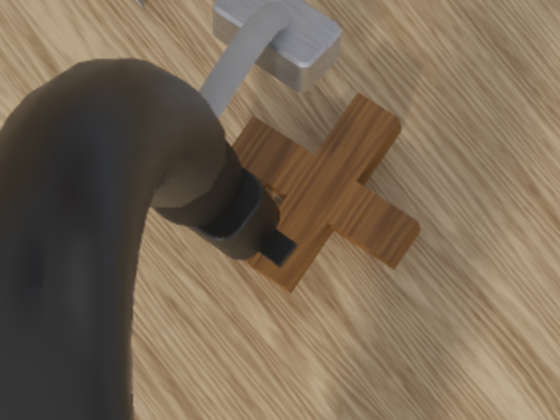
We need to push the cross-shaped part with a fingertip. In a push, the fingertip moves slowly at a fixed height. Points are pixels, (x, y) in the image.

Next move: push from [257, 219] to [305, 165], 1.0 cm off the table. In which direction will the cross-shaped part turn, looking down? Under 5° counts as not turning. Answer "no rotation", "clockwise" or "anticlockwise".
clockwise
